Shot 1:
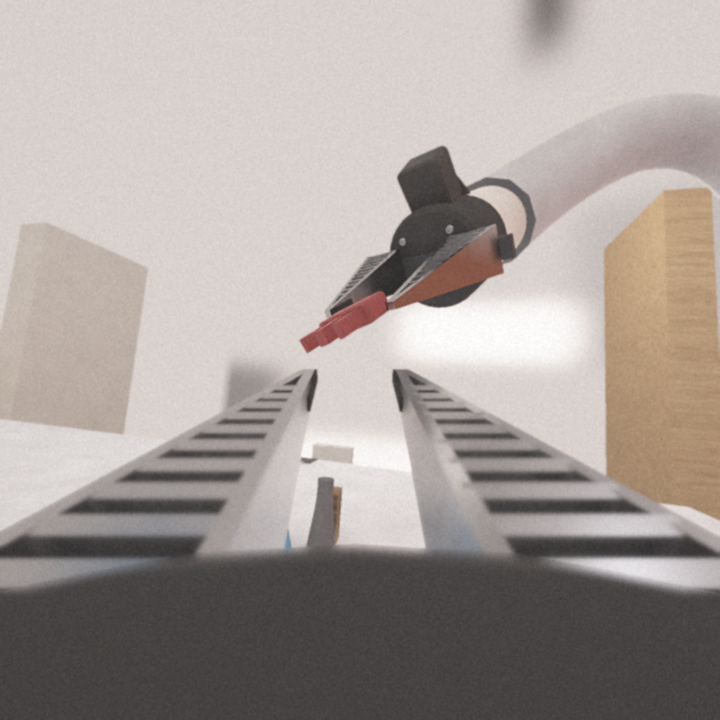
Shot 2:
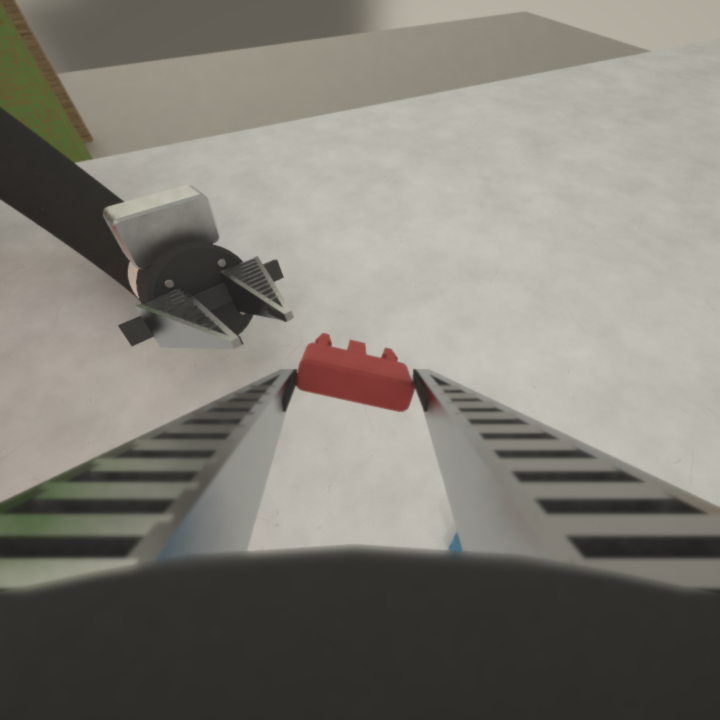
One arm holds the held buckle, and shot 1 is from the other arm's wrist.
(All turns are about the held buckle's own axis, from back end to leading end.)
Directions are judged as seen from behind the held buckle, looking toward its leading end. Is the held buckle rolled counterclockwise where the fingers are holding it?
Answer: No
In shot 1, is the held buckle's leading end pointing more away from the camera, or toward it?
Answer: Toward
